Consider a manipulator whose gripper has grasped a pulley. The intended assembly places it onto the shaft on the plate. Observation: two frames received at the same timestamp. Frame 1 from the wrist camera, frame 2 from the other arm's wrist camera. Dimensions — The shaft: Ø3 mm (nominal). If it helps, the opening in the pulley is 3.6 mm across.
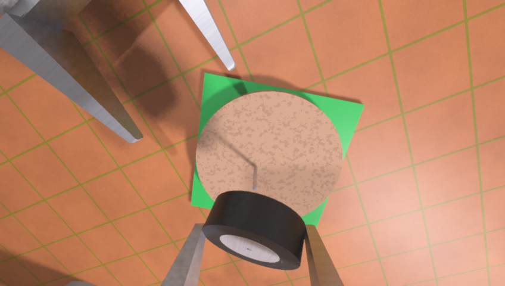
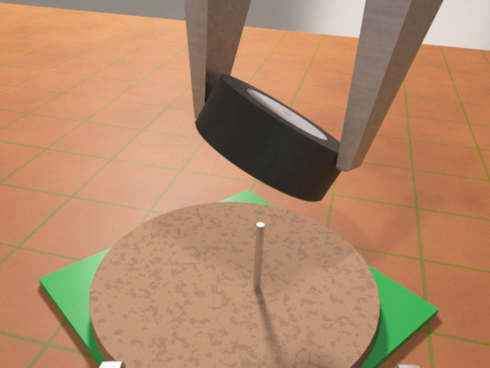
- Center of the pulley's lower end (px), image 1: (258, 215)
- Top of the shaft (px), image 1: (254, 188)
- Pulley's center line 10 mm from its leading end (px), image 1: (253, 232)
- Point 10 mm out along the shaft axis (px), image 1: (254, 196)
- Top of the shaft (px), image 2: (260, 224)
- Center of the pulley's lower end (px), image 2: (258, 159)
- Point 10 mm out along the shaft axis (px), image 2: (262, 202)
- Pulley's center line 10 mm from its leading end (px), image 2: (273, 136)
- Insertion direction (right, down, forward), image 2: [-0.04, 0.86, 0.51]
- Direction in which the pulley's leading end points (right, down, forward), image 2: [-0.51, 0.82, 0.27]
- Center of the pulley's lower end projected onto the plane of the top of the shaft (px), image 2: (255, 220)
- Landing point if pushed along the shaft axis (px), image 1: (259, 189)
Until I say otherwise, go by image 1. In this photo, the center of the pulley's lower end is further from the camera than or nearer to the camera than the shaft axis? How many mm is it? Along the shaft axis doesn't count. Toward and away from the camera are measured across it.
Further, 1 mm
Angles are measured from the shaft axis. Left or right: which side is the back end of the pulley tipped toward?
Left
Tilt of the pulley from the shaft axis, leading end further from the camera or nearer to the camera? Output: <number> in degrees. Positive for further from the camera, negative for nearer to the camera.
-27
